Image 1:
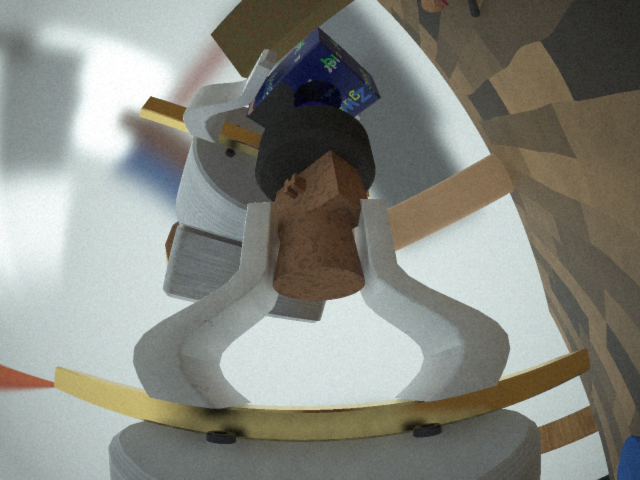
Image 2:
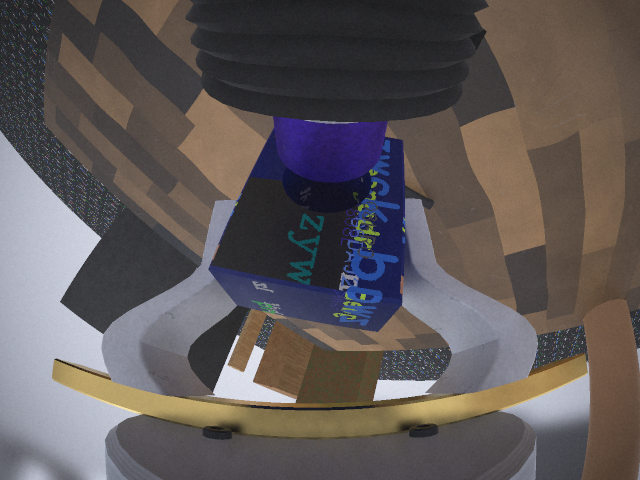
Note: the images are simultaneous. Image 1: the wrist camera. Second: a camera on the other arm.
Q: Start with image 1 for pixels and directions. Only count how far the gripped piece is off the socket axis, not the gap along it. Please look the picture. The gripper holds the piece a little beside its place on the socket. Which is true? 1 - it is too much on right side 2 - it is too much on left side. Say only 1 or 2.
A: 2
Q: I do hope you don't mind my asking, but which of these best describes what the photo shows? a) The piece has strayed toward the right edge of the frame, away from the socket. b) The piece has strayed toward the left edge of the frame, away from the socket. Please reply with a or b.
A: b
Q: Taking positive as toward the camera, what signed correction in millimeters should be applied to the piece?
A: +2.4 mm
